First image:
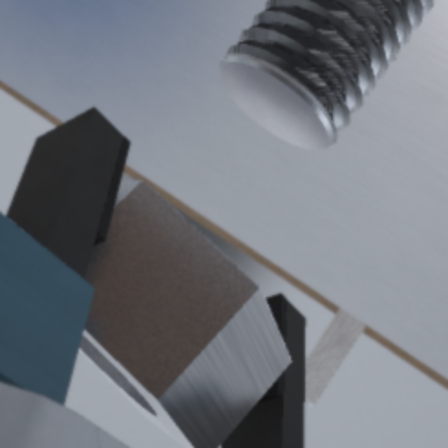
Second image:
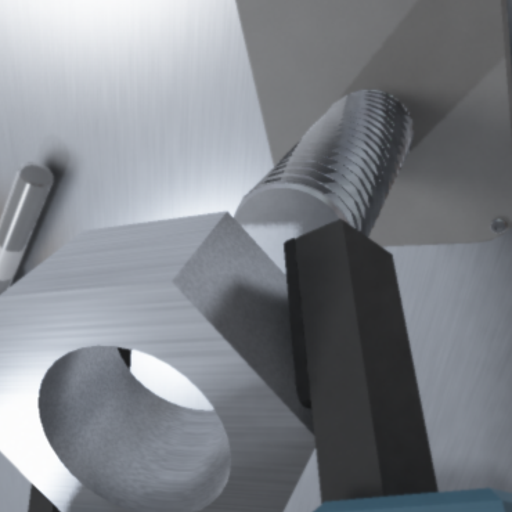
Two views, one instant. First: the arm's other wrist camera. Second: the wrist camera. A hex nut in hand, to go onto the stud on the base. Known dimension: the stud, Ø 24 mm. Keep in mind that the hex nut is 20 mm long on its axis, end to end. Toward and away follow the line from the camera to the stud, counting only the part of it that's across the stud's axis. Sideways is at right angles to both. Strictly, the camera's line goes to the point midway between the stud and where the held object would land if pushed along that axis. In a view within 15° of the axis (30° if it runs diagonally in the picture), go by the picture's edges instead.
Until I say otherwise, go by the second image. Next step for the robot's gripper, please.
Tilt the hex nut's tail end 4° left and 8° to the far side, pivoting on its leading end. Shift the hex nut 3.8 mm right and 5.4 mm to the near side. Then slide it straight on.
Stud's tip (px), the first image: (272, 107)
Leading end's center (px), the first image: (189, 265)
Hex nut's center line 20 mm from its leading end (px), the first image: (100, 357)
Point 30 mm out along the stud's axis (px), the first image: (163, 250)
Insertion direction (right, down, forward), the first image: [0.59, -0.77, 0.26]
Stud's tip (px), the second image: (289, 244)
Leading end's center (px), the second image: (187, 341)
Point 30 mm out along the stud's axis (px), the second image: (220, 341)
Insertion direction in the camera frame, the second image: [0.45, -0.44, 0.78]
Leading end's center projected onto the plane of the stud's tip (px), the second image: (258, 251)
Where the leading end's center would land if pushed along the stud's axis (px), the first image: (289, 131)
